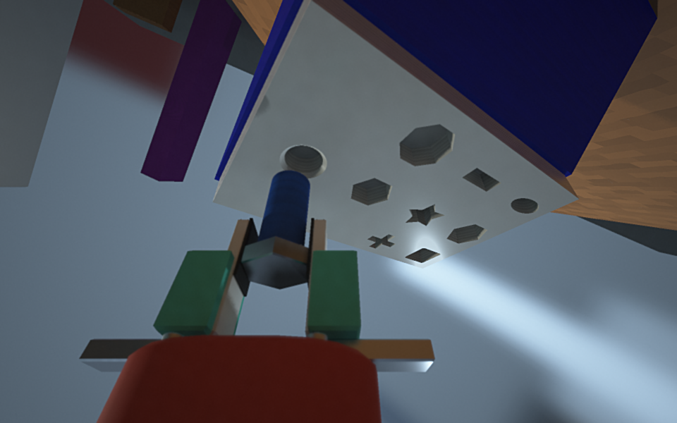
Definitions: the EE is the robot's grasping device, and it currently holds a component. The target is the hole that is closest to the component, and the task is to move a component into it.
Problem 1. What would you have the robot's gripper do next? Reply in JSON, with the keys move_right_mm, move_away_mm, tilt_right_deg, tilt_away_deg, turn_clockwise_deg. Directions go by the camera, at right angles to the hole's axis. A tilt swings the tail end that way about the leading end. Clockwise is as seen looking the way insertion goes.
{"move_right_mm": 4.6, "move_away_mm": -3.4, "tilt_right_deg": 1, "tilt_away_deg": 7, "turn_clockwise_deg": 0}
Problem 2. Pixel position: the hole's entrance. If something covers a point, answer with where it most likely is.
(303, 162)
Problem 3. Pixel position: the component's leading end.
(291, 185)
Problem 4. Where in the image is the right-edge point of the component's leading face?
(310, 187)
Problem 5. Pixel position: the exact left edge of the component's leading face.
(271, 182)
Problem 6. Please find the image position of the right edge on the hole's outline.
(322, 165)
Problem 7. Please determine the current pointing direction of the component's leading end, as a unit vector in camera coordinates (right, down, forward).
[0.00, -0.75, 0.67]
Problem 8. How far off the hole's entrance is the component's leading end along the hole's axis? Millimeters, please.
11.9 mm
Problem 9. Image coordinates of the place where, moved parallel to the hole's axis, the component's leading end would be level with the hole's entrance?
(293, 166)
